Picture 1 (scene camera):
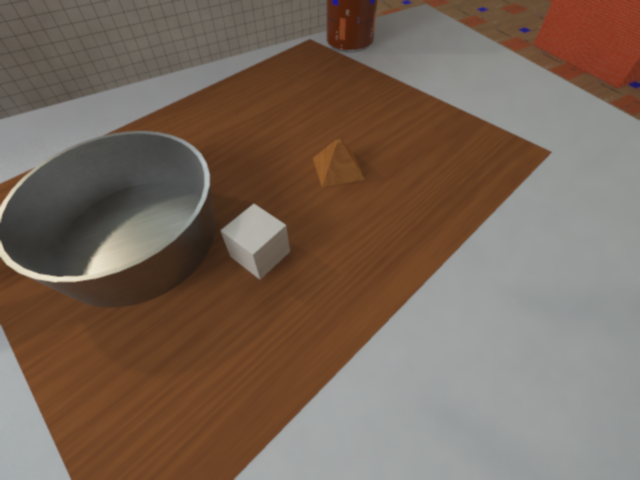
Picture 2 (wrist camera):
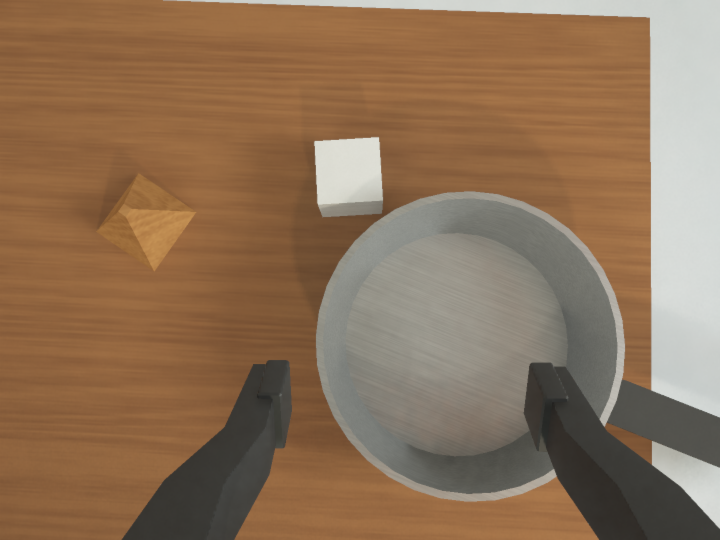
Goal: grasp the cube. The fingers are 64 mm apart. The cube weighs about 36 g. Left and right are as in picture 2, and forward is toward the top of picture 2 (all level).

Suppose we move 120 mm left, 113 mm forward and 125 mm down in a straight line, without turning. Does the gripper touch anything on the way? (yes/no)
no
